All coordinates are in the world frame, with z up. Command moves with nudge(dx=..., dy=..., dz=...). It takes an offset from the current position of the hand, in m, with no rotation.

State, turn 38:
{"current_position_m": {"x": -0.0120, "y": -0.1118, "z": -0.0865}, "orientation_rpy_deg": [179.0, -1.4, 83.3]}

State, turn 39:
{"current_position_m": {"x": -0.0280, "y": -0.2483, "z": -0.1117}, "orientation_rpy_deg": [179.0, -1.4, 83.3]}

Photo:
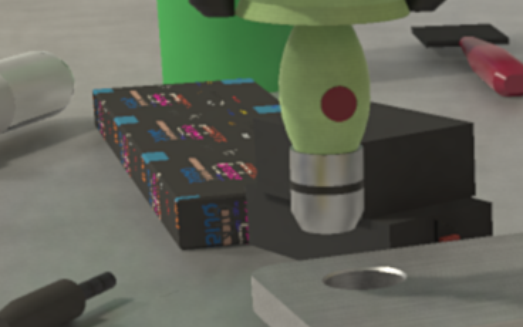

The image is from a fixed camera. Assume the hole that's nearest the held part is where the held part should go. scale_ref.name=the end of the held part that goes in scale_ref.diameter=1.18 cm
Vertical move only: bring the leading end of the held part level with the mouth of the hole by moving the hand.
nudge(dx=0.0000, dy=0.0000, dz=-0.0104)
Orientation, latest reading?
[179.0, -1.4, 83.3]
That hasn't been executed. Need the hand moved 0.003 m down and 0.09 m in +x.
nudge(dx=0.0900, dy=0.0000, dz=-0.0030)
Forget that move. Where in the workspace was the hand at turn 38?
{"x": -0.0120, "y": -0.1118, "z": -0.0865}
